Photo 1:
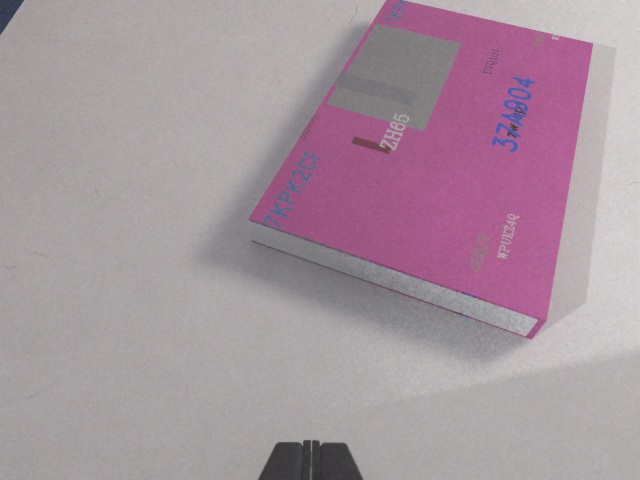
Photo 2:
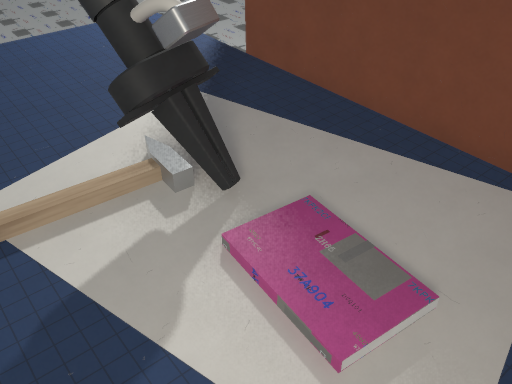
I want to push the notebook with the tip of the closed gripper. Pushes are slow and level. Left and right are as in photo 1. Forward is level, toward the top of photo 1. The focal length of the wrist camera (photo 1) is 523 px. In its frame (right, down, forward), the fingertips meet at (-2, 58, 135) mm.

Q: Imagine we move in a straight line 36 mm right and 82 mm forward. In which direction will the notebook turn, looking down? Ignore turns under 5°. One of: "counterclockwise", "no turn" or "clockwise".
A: no turn
